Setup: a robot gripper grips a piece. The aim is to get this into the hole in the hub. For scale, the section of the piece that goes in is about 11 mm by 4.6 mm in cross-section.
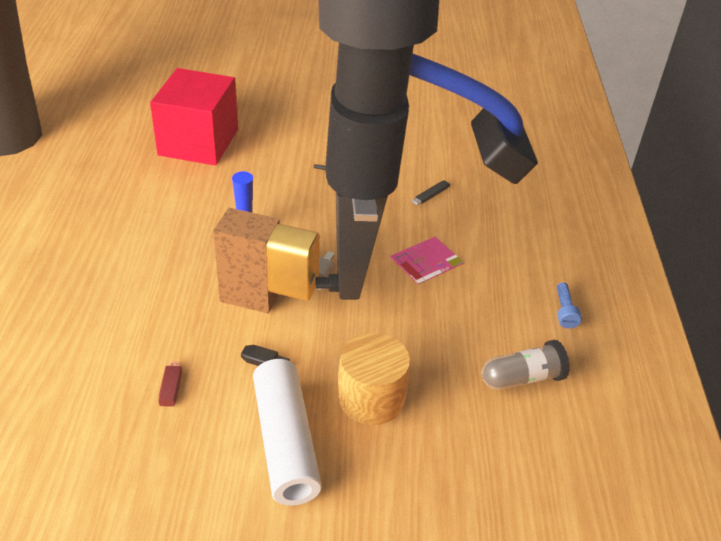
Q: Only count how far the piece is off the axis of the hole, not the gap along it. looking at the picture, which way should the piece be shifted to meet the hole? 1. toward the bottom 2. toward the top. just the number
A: 2
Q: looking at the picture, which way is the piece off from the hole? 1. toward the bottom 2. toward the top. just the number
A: 1
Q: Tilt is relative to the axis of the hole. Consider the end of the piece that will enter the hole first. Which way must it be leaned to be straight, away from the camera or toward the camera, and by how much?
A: Away from the camera, 16°
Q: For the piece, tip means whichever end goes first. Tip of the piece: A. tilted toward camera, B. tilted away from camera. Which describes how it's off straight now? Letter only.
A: A
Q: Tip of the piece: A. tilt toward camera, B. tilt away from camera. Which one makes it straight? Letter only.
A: B
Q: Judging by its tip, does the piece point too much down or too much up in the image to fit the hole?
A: down
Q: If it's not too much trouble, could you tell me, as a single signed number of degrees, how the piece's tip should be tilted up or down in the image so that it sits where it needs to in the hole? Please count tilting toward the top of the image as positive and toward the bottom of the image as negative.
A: +12°
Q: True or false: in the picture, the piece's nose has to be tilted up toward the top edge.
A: True
